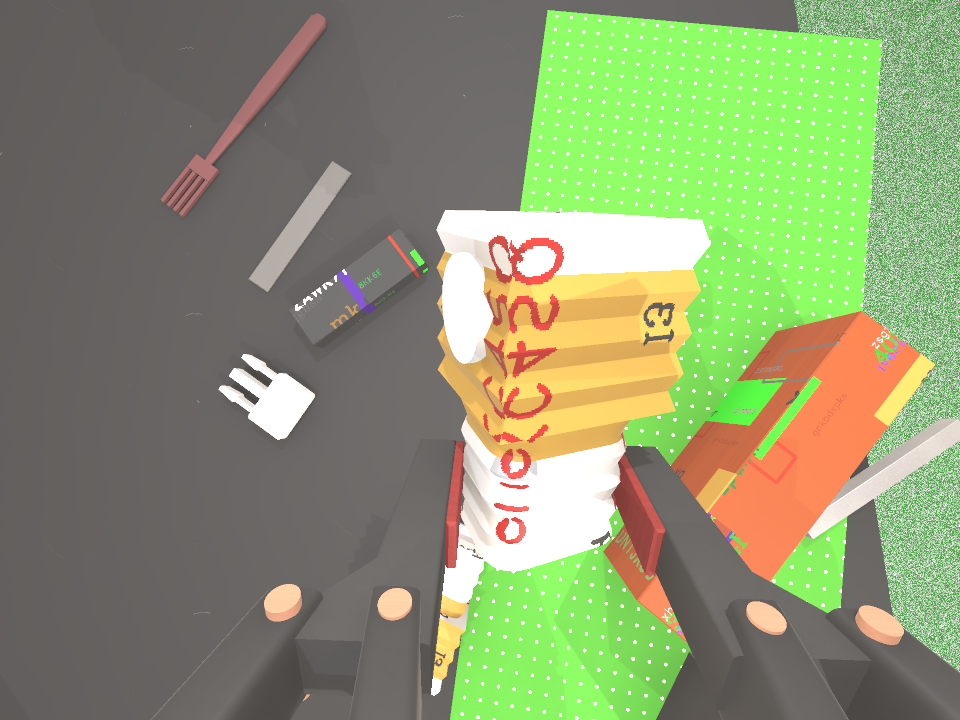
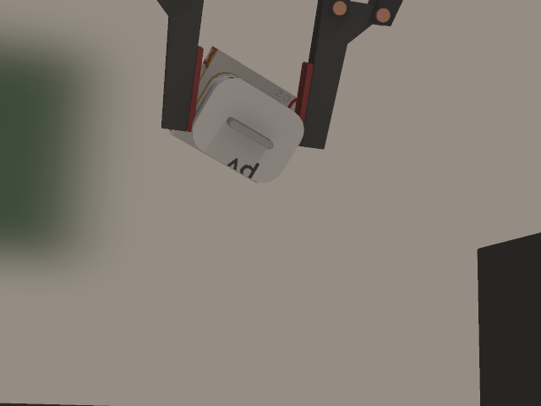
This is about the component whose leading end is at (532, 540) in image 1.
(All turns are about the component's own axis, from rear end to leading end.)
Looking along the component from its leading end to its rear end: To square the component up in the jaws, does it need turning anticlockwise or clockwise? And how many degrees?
Anticlockwise, 23°
